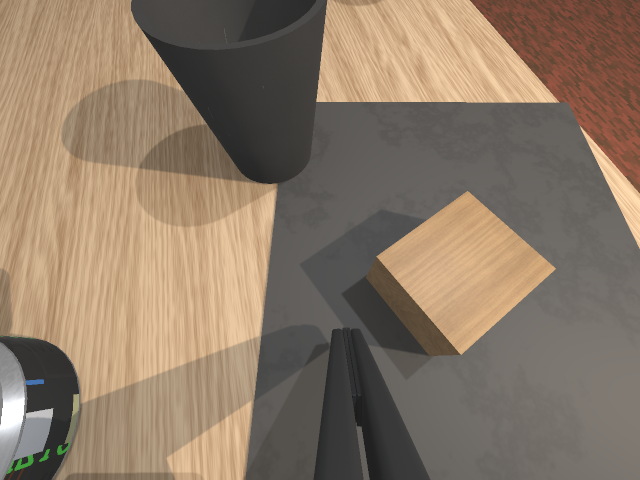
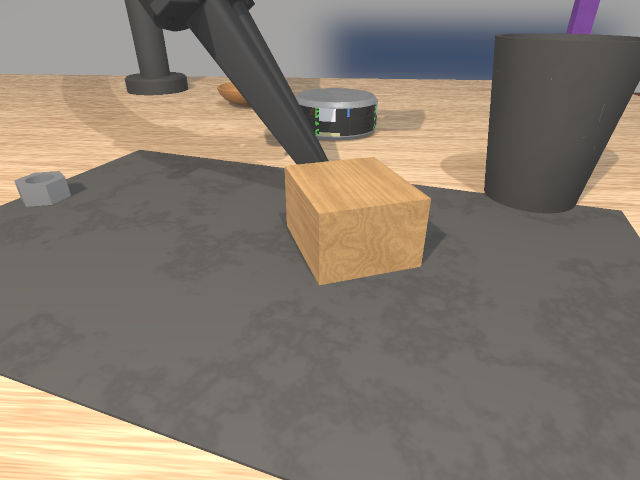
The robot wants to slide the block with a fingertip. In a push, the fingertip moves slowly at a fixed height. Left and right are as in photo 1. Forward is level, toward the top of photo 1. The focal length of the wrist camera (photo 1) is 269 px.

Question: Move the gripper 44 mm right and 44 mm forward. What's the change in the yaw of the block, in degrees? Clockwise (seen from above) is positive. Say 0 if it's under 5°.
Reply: 29

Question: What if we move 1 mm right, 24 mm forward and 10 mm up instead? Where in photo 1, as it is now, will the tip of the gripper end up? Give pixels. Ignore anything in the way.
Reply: (348, 285)

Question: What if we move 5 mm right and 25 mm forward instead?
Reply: (353, 288)
